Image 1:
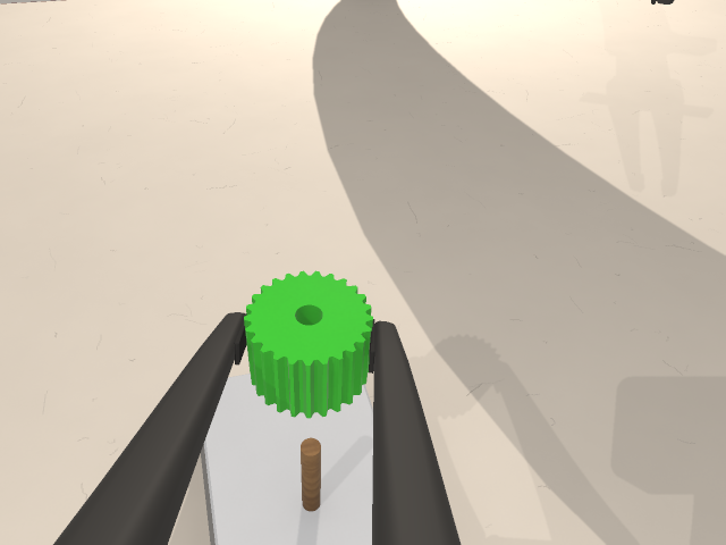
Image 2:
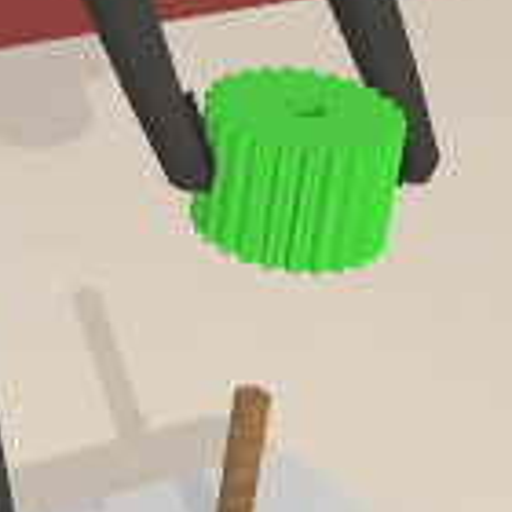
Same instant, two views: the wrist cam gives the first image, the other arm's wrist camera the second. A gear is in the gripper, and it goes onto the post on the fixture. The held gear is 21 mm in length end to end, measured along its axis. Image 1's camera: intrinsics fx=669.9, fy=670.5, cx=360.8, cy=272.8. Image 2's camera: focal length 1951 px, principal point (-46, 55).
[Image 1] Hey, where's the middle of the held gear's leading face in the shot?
(309, 368)

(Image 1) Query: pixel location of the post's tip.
(310, 446)

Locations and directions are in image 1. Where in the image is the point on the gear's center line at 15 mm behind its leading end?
(309, 331)

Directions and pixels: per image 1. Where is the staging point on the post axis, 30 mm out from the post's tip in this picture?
(310, 386)

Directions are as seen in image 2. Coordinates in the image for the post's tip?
(252, 395)

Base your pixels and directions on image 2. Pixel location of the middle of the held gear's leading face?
(286, 225)

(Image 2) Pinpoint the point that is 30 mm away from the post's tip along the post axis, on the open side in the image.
(276, 240)

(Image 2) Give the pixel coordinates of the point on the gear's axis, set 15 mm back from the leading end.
(299, 142)

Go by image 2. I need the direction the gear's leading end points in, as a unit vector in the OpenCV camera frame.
[-0.07, 0.91, 0.41]

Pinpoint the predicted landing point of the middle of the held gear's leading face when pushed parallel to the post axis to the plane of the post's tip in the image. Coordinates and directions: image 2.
(259, 404)

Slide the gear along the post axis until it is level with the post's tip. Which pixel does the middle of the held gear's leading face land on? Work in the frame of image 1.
(310, 439)

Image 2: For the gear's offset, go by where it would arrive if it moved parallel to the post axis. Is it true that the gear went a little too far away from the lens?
No

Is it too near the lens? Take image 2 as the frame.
Yes
